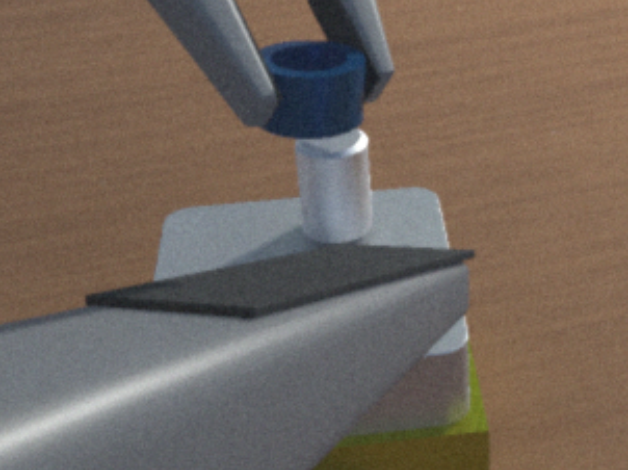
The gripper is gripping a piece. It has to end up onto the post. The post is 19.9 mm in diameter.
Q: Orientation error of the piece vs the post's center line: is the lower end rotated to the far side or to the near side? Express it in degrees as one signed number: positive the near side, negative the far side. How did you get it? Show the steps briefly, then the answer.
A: Lower end at (309, 118)
10 mm back along its center line: (309, 83)
If it were straight, that would be at (306, 84)
The difference has a component of 1.1 px to the far side
At about 1.58 px/mm, that's 1.1 / 1.58 = 0.7 mm
Its tail end leans asin(0.7 / 10) = 4° that way, so its lower end points to the near side
=> 4
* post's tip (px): (330, 137)
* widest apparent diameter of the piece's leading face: 110 px
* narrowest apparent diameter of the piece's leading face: 41 px
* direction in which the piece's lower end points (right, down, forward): [-0.05, 0.93, 0.37]
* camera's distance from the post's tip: 33.7 cm
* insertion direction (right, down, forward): [0.02, 0.89, 0.45]
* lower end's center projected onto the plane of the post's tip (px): (311, 144)
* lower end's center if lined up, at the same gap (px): (328, 111)
